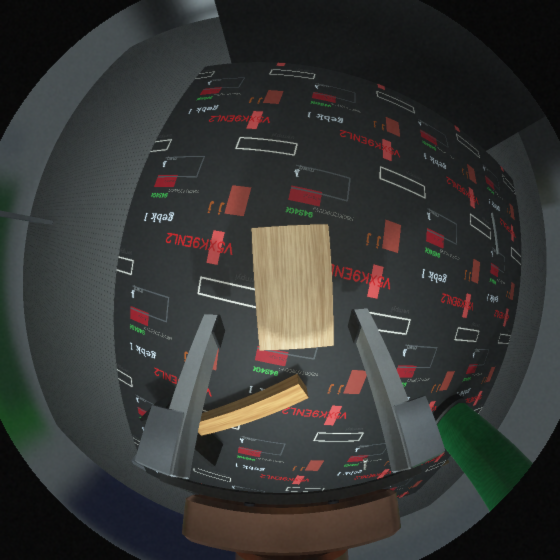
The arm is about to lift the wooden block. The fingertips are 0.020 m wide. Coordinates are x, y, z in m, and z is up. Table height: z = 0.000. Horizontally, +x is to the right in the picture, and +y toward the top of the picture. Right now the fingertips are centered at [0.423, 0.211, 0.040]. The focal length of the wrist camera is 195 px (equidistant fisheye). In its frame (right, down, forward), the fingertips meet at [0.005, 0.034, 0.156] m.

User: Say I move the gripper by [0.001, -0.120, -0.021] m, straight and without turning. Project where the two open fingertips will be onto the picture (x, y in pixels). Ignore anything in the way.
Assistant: [239, 415] and [332, 413]

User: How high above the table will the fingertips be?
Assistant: 0.020 m

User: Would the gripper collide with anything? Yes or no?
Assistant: Yes

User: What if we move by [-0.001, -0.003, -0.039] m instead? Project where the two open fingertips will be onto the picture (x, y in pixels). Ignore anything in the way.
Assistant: [233, 316] and [336, 312]

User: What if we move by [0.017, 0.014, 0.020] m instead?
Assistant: [235, 311] and [378, 304]

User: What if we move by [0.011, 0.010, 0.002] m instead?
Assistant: [233, 311] and [362, 305]
